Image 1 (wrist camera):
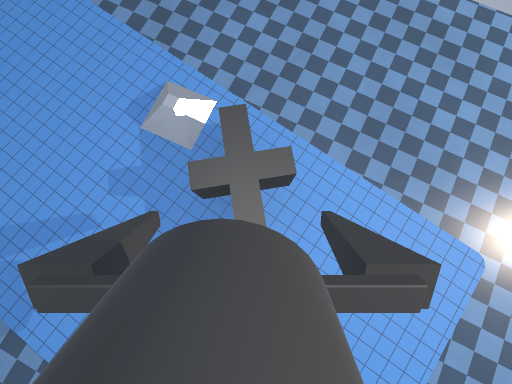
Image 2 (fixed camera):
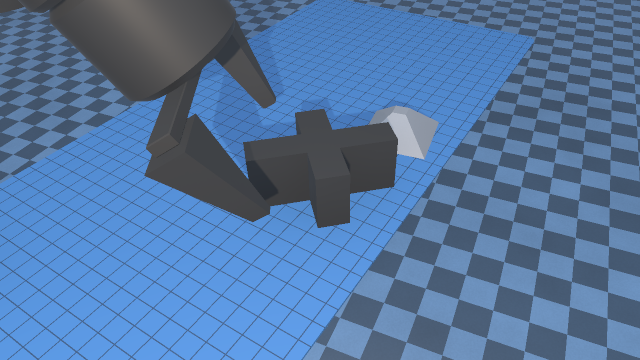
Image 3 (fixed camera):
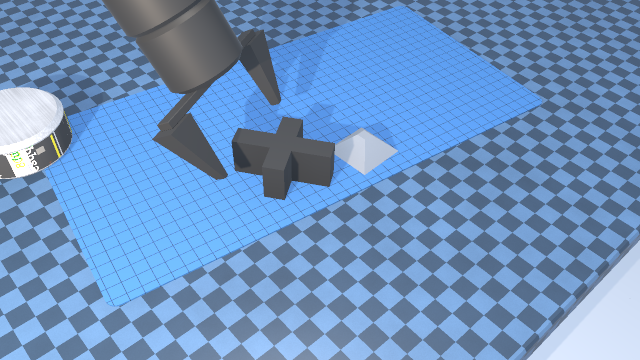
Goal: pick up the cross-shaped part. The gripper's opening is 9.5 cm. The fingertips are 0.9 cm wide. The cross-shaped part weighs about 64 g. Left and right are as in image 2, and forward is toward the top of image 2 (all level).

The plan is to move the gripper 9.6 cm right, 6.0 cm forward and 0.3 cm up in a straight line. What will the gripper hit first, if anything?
The cross-shaped part
